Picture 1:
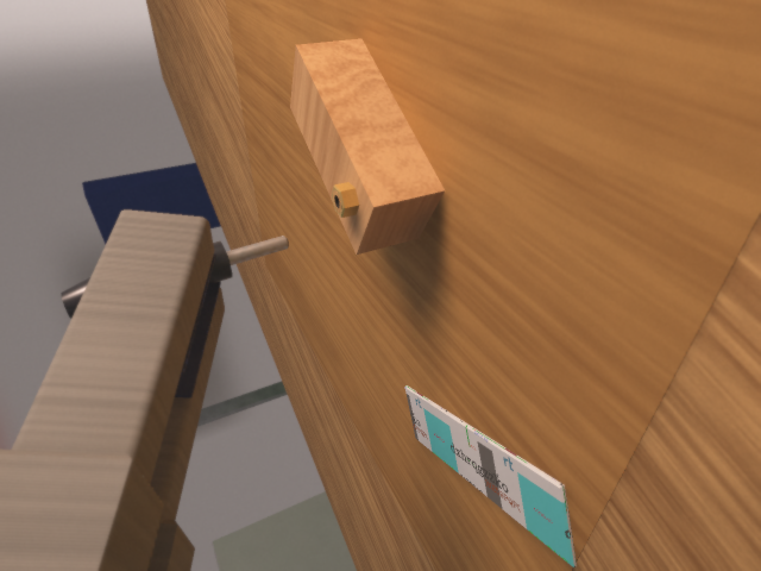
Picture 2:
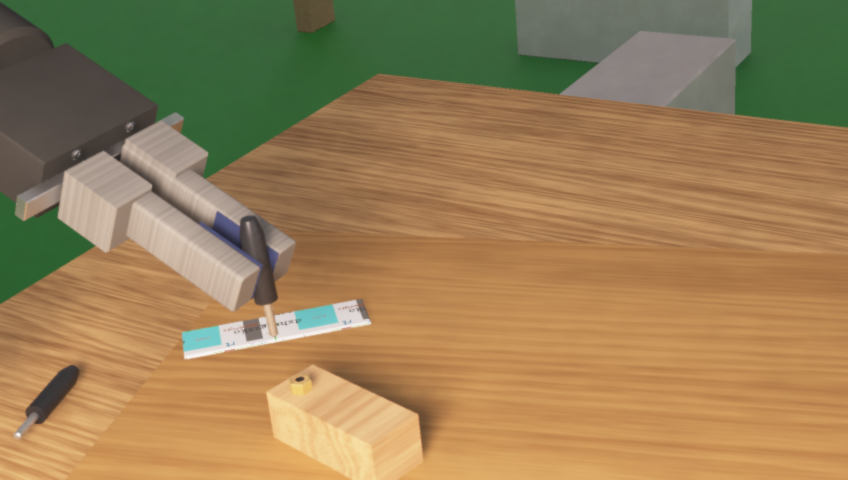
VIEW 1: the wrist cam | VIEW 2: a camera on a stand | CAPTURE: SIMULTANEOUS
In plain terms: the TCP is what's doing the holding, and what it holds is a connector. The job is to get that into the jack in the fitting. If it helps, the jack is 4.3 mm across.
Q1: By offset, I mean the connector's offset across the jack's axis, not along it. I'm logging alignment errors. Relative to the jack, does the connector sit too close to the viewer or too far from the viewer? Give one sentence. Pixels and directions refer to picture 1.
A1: It sits too close to the viewer.
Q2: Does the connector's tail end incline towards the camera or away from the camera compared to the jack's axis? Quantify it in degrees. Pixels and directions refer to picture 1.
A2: towards, 3 deg
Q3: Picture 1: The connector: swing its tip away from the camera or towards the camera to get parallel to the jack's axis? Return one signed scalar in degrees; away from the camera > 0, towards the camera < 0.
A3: -3
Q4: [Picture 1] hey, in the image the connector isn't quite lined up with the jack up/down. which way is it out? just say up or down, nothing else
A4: down
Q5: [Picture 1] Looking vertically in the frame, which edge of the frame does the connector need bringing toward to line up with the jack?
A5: The top edge
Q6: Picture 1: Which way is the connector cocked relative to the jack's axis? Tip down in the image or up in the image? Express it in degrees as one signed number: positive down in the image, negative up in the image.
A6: -2
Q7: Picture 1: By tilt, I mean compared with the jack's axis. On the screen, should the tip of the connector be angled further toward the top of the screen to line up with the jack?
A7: No
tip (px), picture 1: (287,241)
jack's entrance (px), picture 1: (337,201)
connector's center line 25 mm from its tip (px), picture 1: (200,266)
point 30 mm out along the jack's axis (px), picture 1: (242,222)
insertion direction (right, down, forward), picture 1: [0.89, -0.26, 0.36]
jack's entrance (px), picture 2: (299,379)
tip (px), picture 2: (274,335)
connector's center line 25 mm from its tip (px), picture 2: (263,285)
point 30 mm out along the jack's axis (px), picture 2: (290,321)
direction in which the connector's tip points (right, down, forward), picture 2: [0.15, 0.90, 0.41]
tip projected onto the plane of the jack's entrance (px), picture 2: (280,373)
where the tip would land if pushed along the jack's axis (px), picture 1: (351,226)
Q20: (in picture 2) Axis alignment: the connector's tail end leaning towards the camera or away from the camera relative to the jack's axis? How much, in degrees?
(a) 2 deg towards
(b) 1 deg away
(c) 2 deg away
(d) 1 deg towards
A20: c
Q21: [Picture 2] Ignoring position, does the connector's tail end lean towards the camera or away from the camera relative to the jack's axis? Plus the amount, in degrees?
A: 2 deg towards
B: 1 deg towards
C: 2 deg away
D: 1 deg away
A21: C
